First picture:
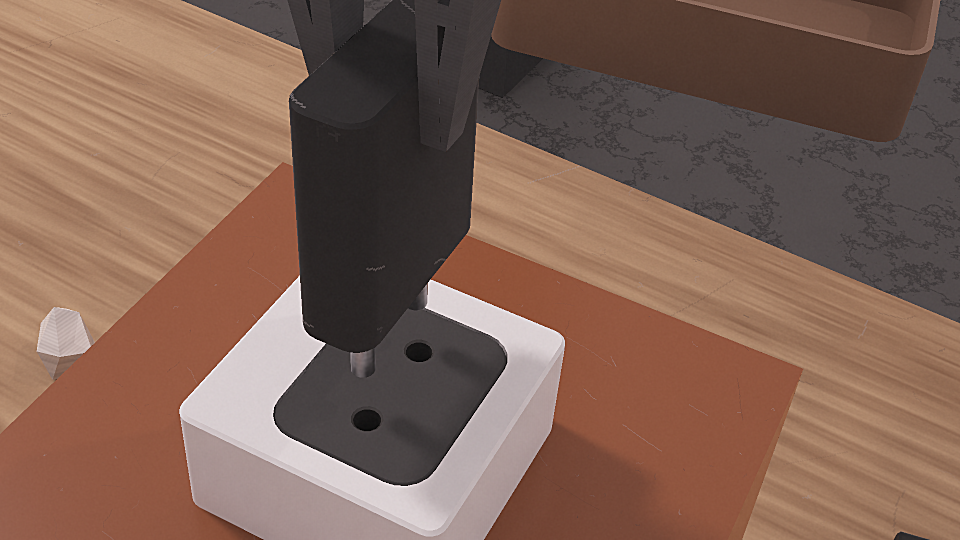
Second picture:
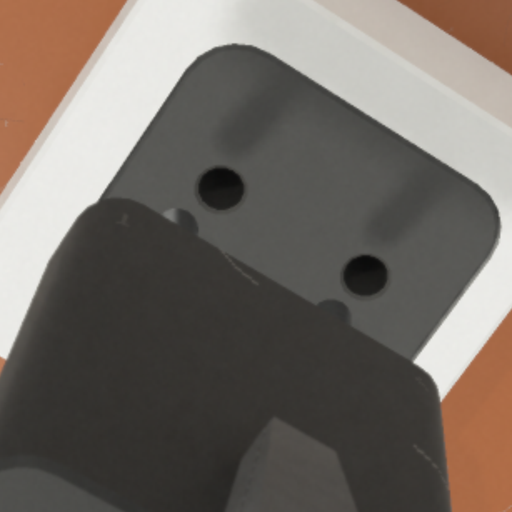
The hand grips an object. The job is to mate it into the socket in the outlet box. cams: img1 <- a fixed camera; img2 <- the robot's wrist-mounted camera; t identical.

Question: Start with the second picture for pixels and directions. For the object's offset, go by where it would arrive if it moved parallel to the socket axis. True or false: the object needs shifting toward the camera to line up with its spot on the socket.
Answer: True
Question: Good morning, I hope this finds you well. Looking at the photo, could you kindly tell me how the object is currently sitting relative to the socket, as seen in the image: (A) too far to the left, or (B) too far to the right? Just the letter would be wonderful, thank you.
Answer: A
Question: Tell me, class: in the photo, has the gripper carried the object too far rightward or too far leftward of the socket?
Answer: It has carried it too far leftward.
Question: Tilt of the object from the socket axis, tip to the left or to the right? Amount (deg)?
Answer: 0 degrees
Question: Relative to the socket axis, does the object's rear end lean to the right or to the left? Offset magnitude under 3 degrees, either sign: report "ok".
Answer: ok
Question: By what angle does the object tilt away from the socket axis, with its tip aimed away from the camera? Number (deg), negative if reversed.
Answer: -1
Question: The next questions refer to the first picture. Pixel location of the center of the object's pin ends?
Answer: (390, 336)
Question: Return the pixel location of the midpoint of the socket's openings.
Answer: (393, 383)
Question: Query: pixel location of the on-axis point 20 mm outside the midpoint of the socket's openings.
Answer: (395, 307)
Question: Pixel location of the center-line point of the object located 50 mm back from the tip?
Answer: (391, 112)
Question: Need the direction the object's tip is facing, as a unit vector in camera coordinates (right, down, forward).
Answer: [-0.05, 0.73, 0.68]
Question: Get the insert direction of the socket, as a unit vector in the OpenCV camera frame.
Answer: [-0.06, 0.72, 0.69]
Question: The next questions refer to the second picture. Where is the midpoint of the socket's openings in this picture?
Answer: (294, 234)
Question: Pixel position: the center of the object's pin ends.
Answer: (255, 271)
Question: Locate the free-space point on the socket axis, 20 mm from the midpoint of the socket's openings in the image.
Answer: (289, 312)
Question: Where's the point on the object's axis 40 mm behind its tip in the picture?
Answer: (227, 477)
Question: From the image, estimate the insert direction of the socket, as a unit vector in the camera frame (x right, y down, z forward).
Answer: [-0.07, -0.31, 0.95]
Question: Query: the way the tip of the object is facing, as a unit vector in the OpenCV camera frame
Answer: [-0.06, -0.32, 0.94]
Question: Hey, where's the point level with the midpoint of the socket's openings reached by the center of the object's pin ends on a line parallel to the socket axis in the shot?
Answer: (258, 239)
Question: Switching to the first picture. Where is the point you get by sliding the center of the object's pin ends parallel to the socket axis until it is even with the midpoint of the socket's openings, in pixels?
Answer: (389, 368)
